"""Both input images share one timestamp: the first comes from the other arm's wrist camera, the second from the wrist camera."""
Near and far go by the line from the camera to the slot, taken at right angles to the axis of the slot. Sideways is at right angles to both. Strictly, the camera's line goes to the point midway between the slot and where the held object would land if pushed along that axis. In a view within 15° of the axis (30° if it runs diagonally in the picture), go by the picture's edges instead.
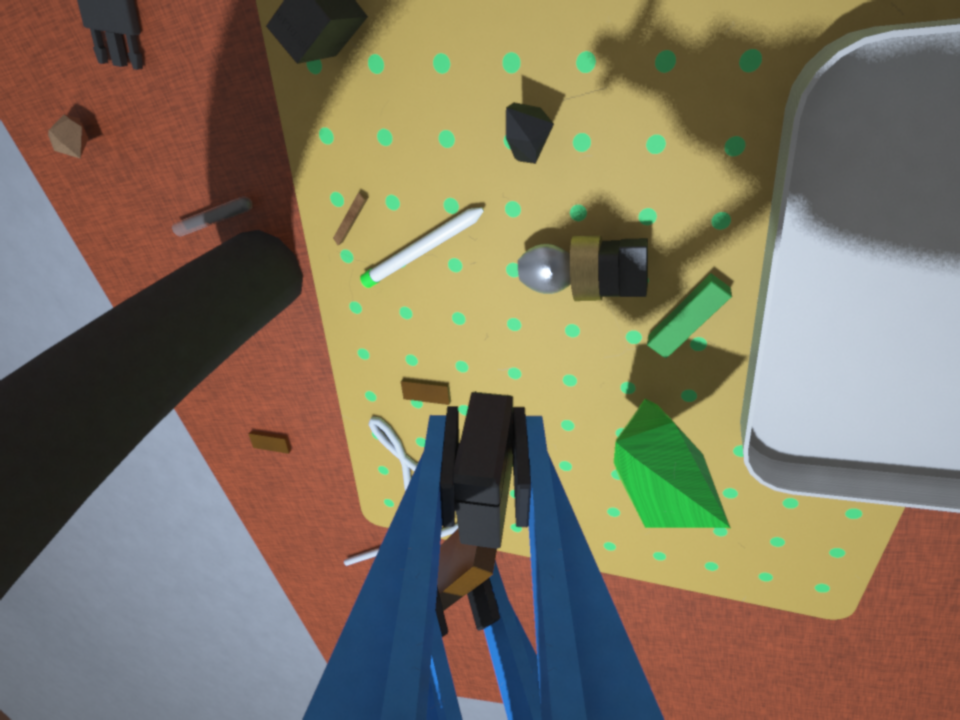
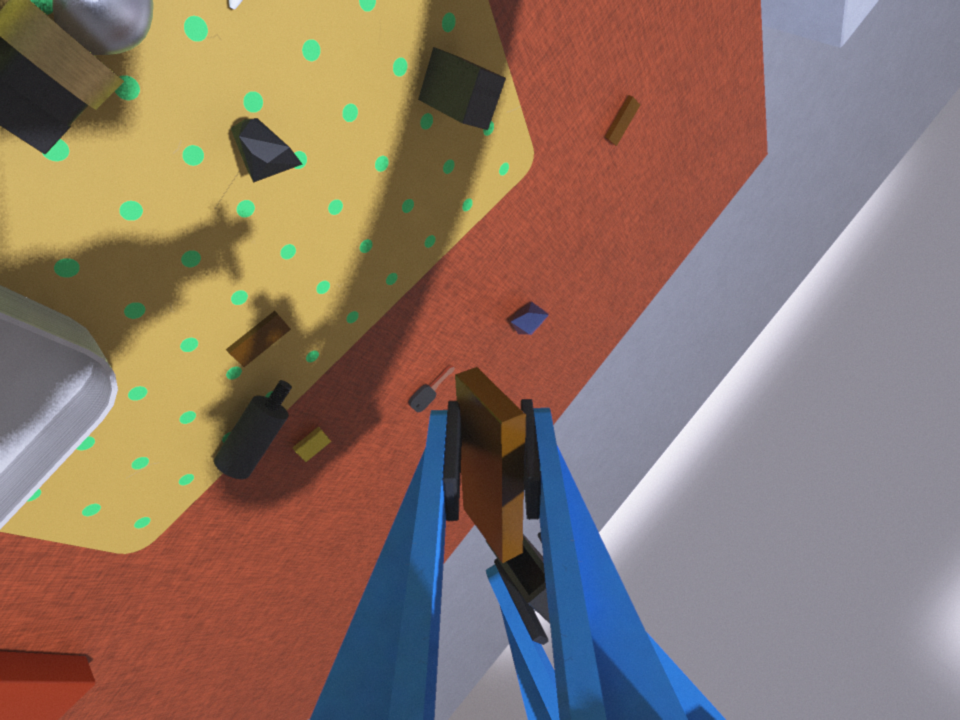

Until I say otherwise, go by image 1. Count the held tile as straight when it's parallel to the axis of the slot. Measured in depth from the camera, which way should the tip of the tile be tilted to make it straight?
Away from the camera
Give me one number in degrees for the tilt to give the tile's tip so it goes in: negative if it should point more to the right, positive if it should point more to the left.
+25°
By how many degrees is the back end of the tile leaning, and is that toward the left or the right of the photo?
25°, toward the left.
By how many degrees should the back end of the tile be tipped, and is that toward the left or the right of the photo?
25°, toward the right.
